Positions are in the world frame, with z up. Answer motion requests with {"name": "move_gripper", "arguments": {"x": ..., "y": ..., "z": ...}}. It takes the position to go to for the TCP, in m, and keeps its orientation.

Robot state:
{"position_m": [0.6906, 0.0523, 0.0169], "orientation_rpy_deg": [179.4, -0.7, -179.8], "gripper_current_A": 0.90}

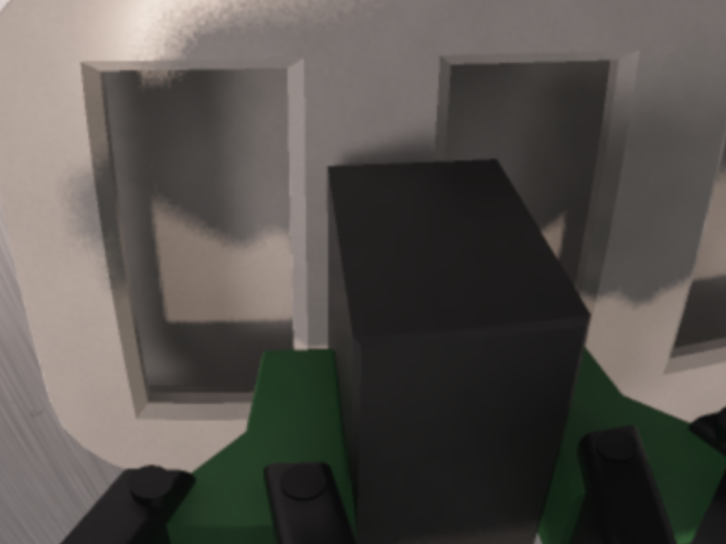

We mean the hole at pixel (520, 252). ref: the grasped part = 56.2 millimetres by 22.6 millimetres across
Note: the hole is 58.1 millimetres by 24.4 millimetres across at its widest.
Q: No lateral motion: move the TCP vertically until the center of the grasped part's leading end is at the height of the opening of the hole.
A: {"name": "move_gripper", "arguments": {"x": 0.6906, "y": 0.0523, "z": 0.0153}}
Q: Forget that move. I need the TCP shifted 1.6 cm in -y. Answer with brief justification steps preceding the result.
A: Now at [0.6906, 0.0523, 0.0169]
Move by [0.0000, -0.0160, 0.0000]
x: 0.6906 + 0.0000 = 0.6906
y: 0.0523 - 0.0160 = 0.0363
z: 0.0169 + 0.0000 = 0.0169
Answer: {"name": "move_gripper", "arguments": {"x": 0.6906, "y": 0.0363, "z": 0.0169}}
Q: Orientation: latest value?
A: [179.4, -0.7, -179.8]
